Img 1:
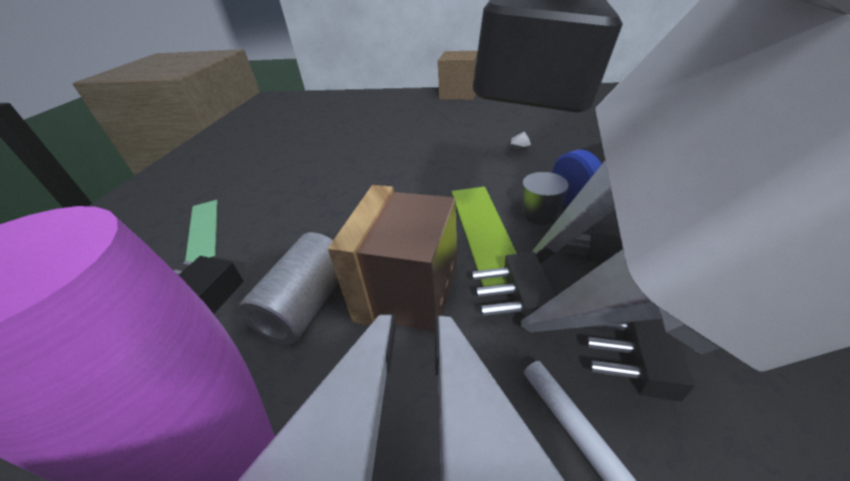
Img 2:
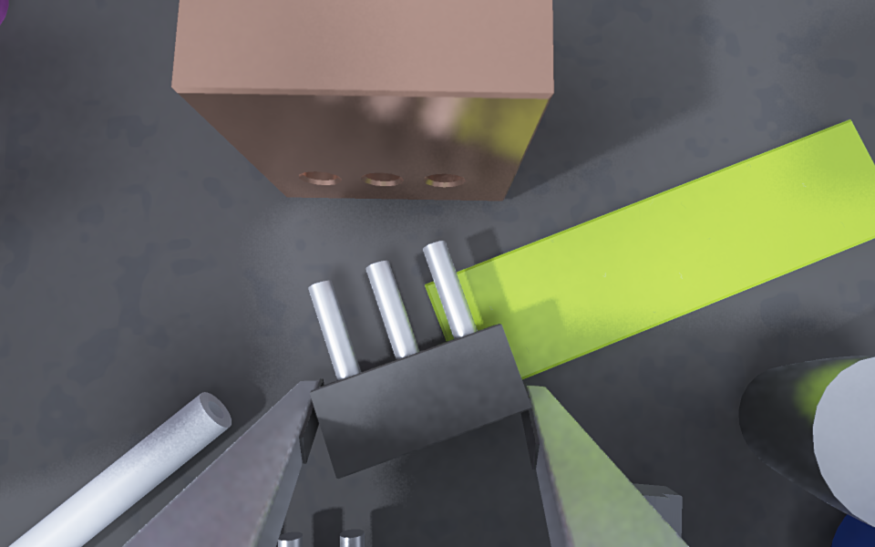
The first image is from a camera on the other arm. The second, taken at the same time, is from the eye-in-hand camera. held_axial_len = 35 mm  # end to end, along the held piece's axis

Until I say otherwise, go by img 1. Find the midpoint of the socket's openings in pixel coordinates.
(447, 279)
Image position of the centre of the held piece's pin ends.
(477, 292)
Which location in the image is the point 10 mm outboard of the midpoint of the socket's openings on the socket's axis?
(466, 282)
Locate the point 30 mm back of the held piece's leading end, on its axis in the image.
(534, 285)
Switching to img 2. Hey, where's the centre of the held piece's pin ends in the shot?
(377, 264)
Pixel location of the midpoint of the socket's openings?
(382, 179)
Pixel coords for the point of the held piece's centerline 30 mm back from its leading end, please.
(426, 410)
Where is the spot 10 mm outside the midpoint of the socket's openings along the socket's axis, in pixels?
(380, 230)
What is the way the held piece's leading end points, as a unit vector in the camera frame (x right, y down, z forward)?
[-0.33, -0.94, 0.12]
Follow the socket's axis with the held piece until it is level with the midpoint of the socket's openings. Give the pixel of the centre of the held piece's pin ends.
(379, 187)
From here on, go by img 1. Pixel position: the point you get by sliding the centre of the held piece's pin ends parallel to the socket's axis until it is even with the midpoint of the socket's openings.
(447, 287)
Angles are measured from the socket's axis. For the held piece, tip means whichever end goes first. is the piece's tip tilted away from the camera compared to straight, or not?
no
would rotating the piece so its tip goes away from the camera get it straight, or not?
yes
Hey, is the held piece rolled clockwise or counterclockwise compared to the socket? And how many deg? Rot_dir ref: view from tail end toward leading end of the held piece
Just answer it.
0.0 deg
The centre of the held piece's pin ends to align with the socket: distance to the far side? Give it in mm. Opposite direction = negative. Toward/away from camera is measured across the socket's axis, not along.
-3
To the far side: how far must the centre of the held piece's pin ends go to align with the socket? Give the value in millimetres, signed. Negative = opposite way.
-3
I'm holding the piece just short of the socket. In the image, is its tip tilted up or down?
Down
